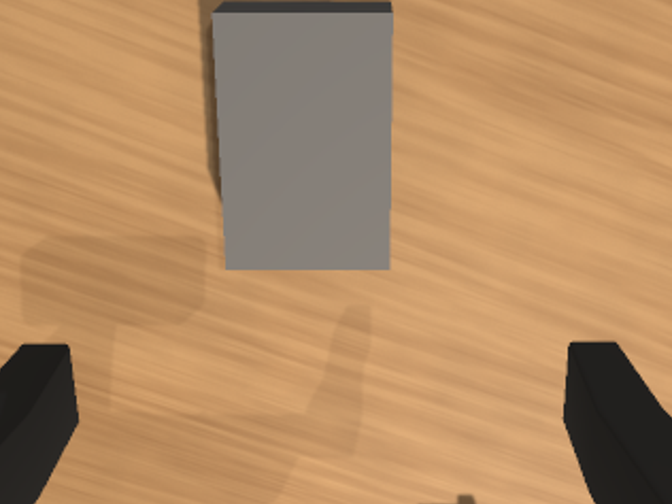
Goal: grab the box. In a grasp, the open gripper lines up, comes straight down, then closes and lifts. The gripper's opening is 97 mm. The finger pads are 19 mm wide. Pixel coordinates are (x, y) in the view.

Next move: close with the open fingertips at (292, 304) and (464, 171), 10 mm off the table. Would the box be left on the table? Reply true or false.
true
